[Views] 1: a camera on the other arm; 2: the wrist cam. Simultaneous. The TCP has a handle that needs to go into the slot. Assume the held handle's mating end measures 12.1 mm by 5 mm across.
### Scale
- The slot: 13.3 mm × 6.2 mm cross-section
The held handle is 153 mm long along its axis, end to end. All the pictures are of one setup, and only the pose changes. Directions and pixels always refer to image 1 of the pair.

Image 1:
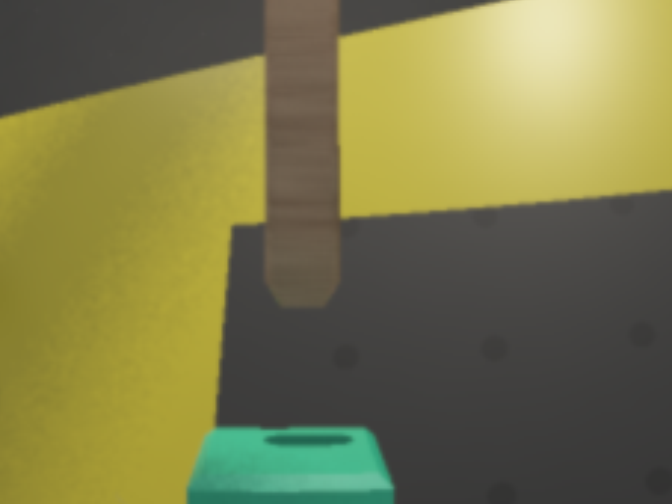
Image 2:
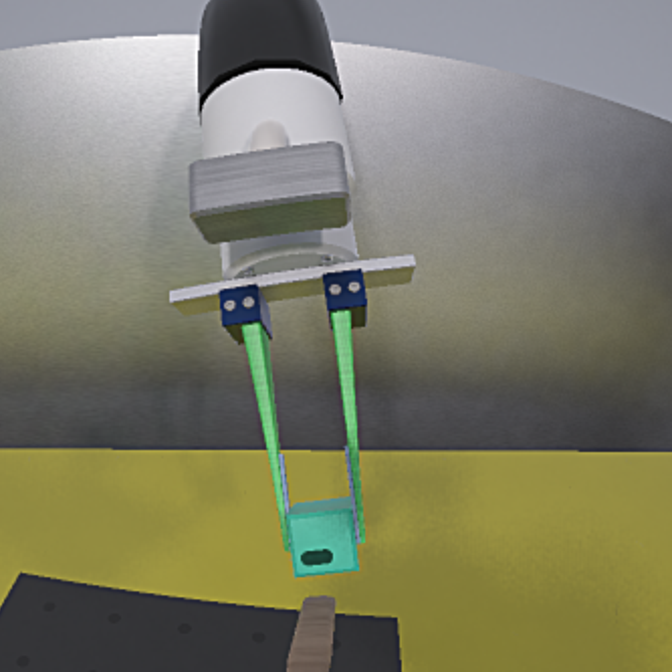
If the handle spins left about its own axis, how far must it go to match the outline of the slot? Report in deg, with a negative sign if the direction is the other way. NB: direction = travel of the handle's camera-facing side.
-4
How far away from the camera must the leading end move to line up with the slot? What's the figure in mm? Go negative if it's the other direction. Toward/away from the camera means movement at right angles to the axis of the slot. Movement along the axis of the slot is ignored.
-12
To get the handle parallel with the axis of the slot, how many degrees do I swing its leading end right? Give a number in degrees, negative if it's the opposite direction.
0

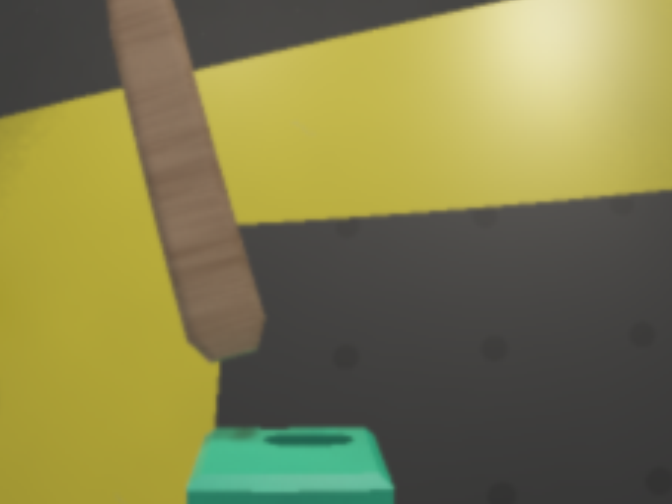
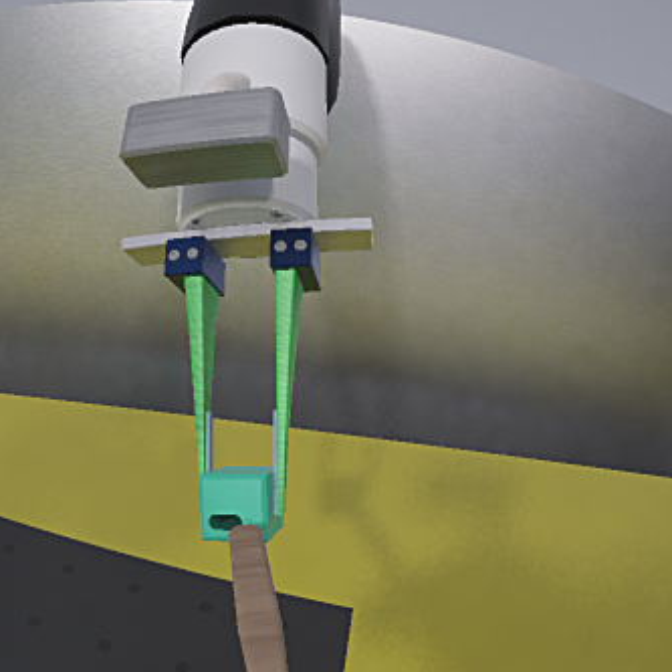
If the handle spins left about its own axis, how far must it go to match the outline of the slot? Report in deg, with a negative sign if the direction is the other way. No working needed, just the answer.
1
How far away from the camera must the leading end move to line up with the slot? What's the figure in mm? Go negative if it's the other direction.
0
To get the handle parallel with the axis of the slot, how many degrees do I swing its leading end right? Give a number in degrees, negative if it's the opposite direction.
-16

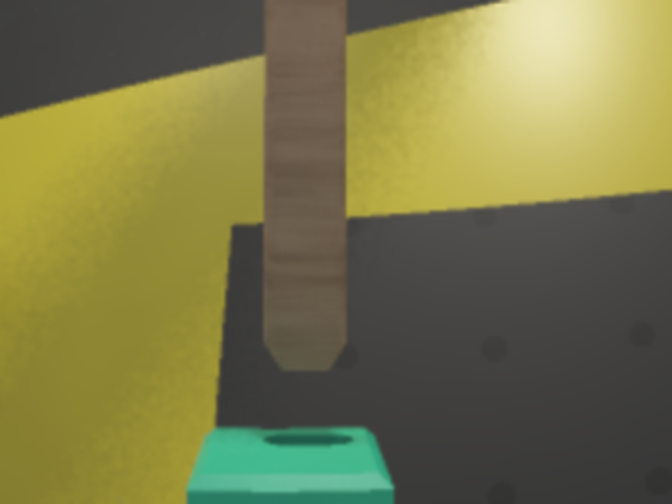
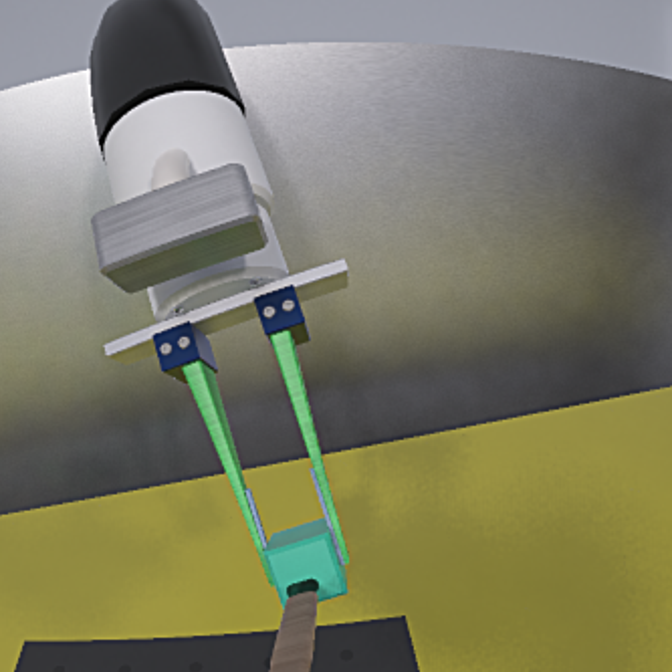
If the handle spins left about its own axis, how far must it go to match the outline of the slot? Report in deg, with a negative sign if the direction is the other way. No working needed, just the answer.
0
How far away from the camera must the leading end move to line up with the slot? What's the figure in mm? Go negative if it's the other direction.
0
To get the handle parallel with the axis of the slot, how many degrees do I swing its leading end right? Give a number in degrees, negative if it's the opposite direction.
0

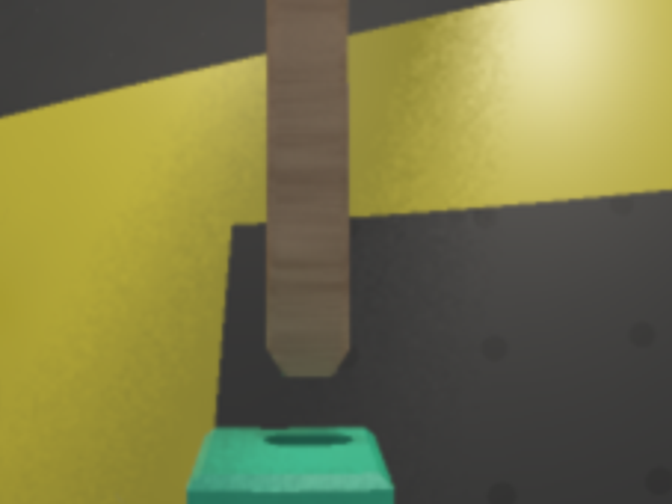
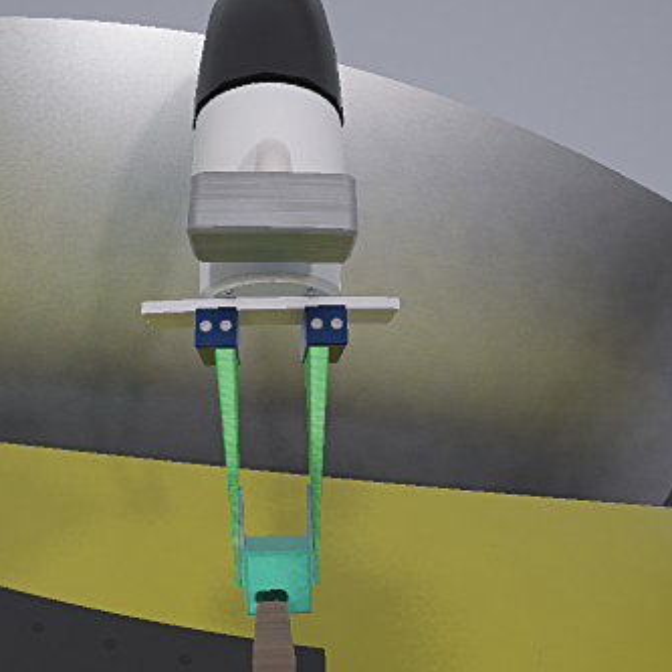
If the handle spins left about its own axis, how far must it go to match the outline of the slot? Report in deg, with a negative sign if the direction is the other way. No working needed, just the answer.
0
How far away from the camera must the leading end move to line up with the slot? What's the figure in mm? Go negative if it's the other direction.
0
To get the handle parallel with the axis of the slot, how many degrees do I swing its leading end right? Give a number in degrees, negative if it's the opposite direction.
0

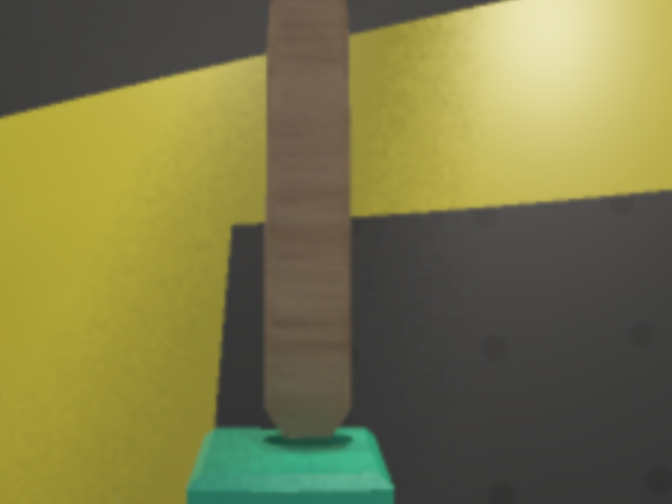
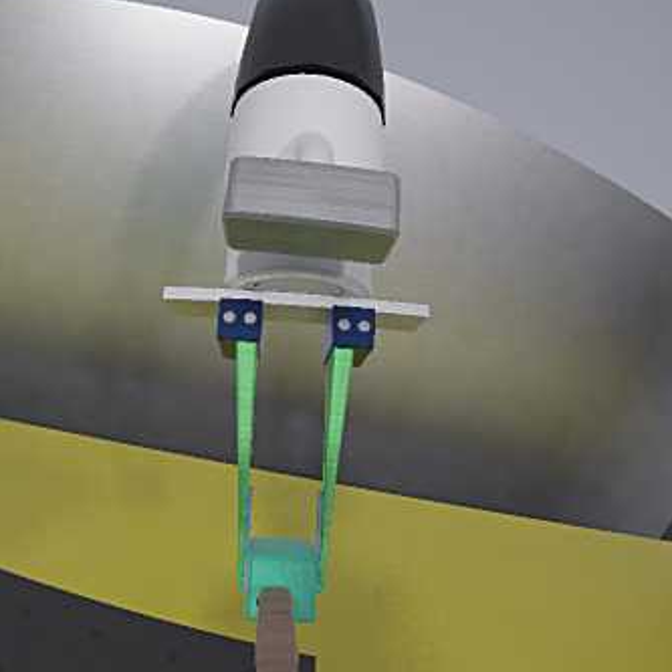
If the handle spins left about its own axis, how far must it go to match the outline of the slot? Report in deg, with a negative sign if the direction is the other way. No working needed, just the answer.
5
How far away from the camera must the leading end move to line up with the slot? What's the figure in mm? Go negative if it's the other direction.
5
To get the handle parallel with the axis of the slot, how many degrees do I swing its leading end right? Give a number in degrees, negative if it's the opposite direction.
0

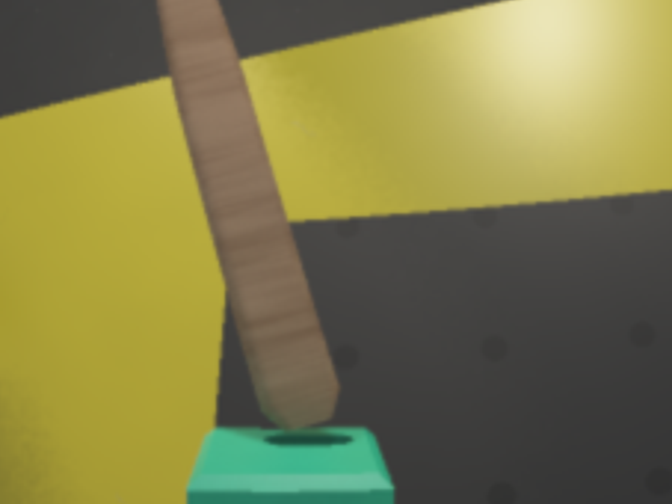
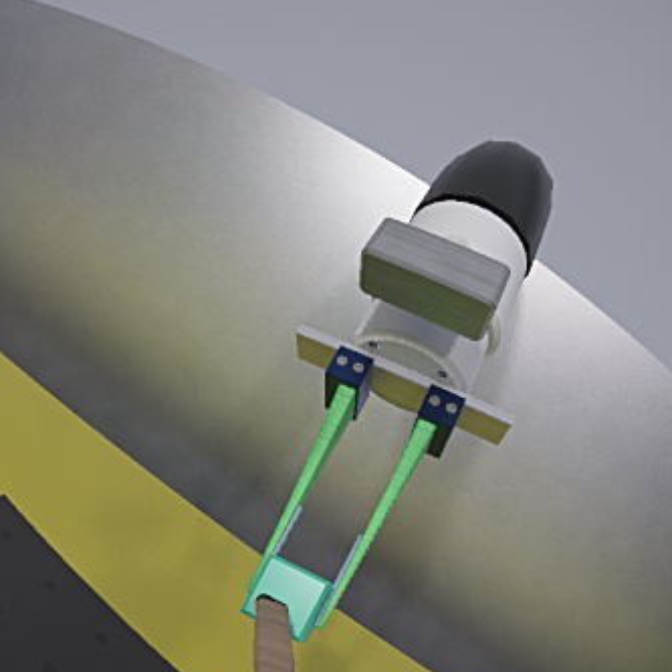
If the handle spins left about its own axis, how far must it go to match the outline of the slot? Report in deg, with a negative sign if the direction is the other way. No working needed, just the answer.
8
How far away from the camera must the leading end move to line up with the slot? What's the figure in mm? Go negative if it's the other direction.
0
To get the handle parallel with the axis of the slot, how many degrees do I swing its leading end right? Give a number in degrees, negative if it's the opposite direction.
-17
